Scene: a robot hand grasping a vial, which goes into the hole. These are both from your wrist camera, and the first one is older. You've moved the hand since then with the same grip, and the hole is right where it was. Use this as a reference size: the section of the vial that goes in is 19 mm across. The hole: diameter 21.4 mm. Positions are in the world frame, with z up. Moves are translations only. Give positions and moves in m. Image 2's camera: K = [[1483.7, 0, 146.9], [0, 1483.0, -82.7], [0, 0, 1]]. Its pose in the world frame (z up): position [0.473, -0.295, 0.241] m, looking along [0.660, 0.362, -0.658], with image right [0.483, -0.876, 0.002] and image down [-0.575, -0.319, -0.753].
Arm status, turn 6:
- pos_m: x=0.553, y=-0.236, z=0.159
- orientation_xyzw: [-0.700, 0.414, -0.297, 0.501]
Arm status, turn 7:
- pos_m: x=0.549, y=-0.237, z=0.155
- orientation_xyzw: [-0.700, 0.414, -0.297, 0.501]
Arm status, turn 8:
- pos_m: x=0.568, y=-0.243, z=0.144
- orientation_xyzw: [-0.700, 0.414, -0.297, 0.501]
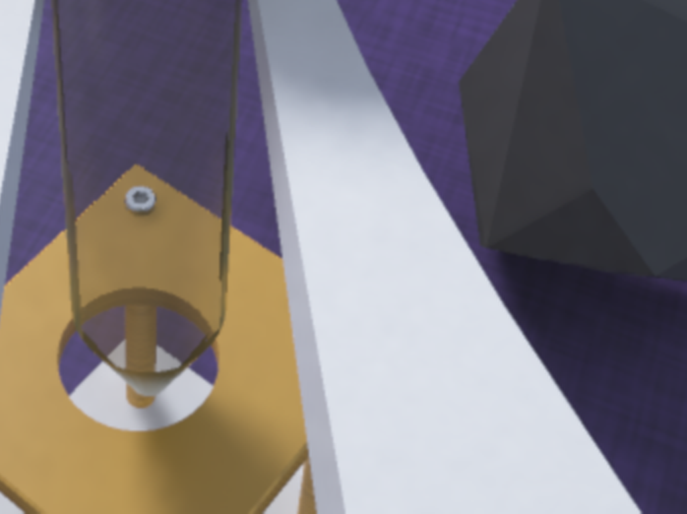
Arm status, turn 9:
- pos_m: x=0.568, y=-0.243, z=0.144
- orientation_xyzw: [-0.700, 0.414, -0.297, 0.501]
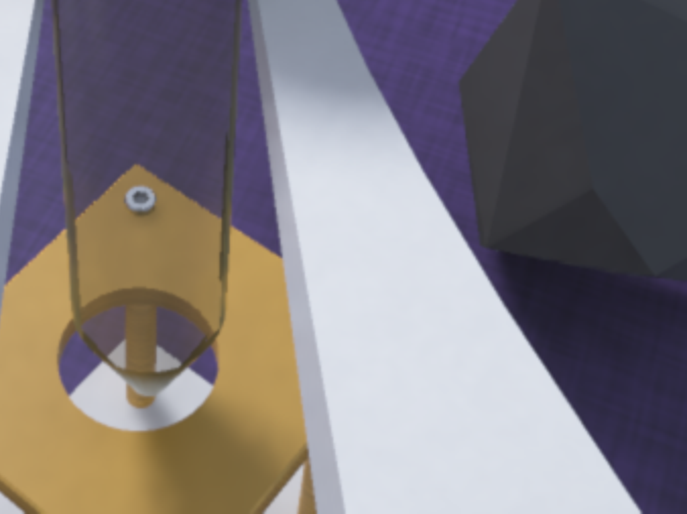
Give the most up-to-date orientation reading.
[-0.700, 0.414, -0.297, 0.501]
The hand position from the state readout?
x=0.568, y=-0.243, z=0.144
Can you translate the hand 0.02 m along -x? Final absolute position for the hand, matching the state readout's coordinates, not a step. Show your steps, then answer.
Now at x=0.568, y=-0.243, z=0.144
Move by x=-0.020, y=0.000, z=0.000
x: 0.568 - 0.020 = 0.548
y: -0.243 + 0.000 = -0.243
z: 0.144 + 0.000 = 0.144
Answer: x=0.548, y=-0.243, z=0.144
